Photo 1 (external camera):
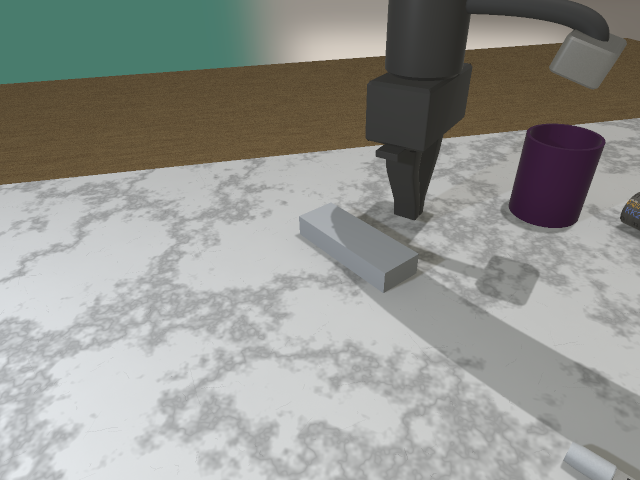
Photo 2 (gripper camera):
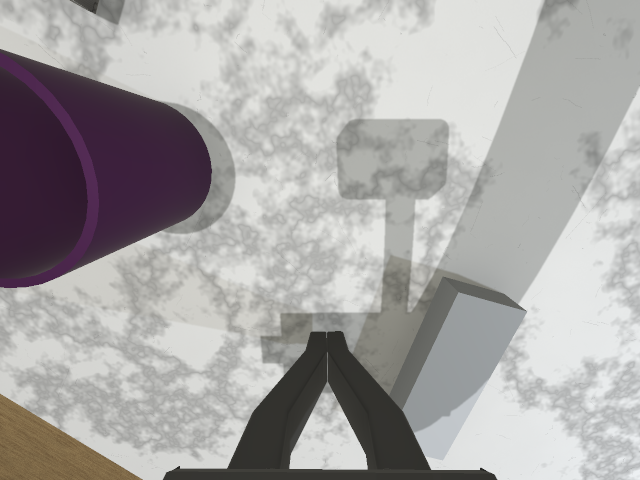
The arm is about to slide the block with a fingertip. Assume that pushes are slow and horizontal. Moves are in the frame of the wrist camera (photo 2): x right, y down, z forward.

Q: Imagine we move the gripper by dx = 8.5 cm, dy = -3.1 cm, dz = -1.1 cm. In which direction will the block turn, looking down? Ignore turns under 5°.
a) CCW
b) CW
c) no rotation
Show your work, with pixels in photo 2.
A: The push goes from (327, 347) to (480, 299).
In photo 2, it goes mostly right.
The center of mass is at (442, 372).
The push's line passes above the center of mass.
Pushing right, above the center of mass, turns it clockwise.
Answer: b

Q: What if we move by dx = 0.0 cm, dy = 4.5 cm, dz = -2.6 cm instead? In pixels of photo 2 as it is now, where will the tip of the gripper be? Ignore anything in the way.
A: (328, 456)
